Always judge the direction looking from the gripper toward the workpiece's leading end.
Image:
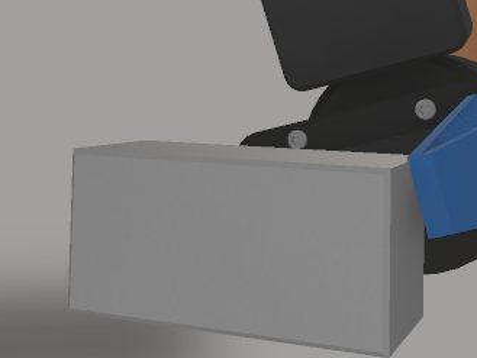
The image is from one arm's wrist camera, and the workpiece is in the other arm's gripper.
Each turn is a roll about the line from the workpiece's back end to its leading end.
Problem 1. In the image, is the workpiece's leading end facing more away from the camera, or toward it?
Toward

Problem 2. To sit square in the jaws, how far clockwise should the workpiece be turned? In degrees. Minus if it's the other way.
15
